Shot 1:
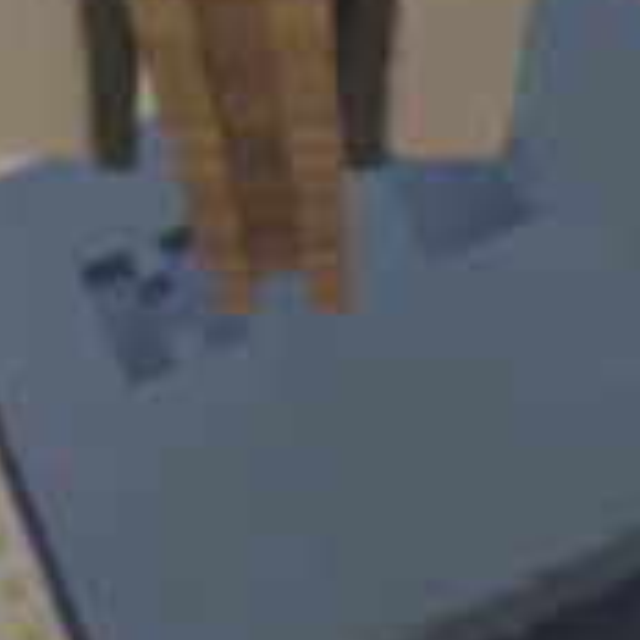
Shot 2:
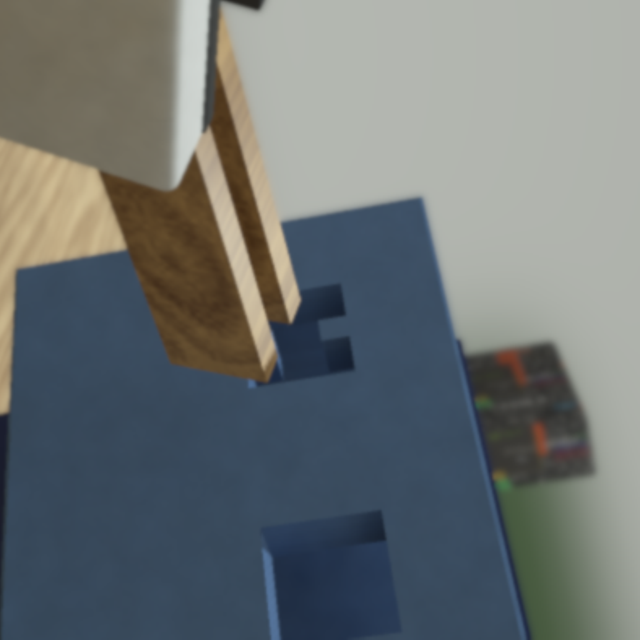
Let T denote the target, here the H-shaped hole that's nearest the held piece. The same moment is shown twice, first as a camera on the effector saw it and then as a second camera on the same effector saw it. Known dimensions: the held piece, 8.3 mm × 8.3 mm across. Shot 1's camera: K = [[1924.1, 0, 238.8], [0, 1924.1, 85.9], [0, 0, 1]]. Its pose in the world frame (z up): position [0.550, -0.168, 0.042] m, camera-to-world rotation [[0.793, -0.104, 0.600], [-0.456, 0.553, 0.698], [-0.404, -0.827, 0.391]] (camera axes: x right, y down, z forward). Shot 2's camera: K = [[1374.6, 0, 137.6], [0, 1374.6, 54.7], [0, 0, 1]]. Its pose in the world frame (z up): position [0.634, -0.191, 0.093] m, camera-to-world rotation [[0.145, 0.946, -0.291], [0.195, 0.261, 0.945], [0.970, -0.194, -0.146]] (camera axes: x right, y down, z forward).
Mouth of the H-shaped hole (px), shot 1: (166, 301)
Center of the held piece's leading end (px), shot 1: (284, 250)
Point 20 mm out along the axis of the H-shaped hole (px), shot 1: (154, 191)
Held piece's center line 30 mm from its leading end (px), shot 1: (252, 54)
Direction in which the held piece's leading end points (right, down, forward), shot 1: [0.07, 0.39, 0.92]
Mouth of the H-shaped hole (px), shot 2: (295, 334)
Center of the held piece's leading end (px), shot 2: (235, 331)
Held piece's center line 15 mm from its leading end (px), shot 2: (194, 204)
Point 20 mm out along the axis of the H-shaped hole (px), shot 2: (254, 193)
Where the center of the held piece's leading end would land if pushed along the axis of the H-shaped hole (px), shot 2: (262, 408)
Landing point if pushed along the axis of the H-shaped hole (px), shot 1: (281, 309)
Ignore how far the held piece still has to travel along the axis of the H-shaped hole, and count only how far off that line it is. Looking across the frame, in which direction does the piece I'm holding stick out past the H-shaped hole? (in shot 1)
To the right.
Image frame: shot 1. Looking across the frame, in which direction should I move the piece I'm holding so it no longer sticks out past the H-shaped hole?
To the left.
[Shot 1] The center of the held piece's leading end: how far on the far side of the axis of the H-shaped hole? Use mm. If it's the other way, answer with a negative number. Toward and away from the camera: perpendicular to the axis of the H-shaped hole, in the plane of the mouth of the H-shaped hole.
-0.9
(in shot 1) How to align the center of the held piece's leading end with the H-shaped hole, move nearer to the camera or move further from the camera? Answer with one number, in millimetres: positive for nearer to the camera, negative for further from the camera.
-0.9
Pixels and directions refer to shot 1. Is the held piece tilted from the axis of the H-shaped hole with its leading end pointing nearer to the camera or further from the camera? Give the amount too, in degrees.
Further, 1.8°
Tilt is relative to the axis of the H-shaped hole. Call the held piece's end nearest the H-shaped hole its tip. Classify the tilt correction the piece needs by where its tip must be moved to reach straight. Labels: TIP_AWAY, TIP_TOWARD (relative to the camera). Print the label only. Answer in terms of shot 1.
TIP_TOWARD
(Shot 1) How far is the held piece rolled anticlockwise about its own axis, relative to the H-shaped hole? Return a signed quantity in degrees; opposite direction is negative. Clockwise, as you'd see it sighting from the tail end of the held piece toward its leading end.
-23.9
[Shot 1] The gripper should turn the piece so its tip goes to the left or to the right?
So the tip goes to the left.
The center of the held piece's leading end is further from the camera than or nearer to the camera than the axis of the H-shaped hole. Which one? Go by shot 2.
Nearer
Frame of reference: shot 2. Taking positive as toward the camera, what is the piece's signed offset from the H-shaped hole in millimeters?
+6.2 mm
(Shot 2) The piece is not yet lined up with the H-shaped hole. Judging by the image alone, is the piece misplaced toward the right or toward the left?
Toward the left
